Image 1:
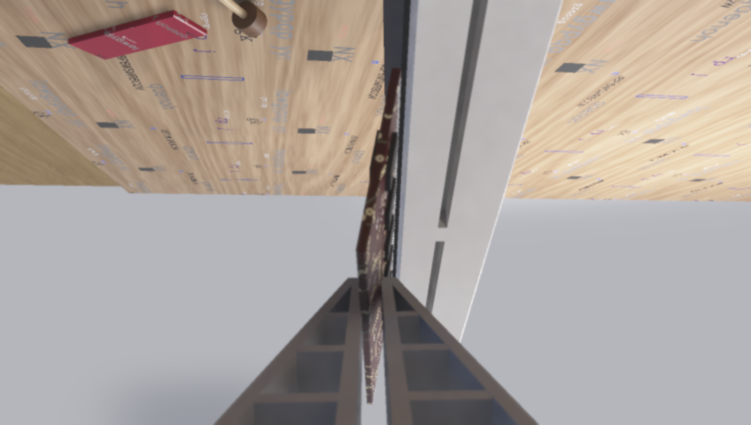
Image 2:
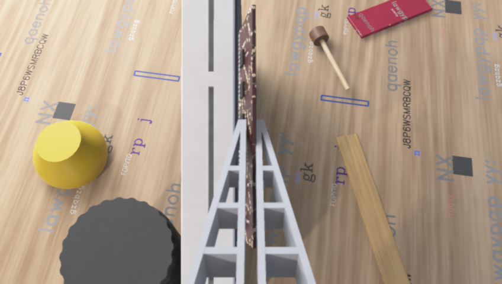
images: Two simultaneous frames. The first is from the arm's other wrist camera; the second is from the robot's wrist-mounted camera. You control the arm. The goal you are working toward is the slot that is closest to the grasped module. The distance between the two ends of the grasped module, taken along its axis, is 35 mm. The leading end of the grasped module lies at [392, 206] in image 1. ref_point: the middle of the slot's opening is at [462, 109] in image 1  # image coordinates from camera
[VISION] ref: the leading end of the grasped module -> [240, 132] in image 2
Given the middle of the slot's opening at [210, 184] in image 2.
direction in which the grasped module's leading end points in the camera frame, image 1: [0.16, -0.86, 0.49]
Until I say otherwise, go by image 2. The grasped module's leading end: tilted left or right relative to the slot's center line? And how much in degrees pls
10° left
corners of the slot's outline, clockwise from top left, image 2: [208, 89], [213, 89], [213, 281], [208, 281]
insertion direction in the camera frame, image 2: [0.00, 0.02, 1.00]
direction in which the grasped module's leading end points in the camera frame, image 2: [-0.18, 0.07, 0.98]
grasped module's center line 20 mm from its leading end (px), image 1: [378, 284]
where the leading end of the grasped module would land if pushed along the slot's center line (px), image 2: [240, 133]
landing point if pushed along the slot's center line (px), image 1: [391, 180]
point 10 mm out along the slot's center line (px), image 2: [208, 186]
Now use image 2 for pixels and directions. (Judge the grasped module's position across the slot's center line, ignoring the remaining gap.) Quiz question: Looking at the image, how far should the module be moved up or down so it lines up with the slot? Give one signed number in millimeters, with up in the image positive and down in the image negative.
-24.9 mm
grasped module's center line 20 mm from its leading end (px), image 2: [247, 128]
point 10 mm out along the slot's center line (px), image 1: [466, 147]
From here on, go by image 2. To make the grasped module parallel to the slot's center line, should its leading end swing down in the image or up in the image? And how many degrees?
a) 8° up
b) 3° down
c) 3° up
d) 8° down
c
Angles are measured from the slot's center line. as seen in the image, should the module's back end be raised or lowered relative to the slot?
it should be lowered.
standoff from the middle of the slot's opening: 7.5 mm
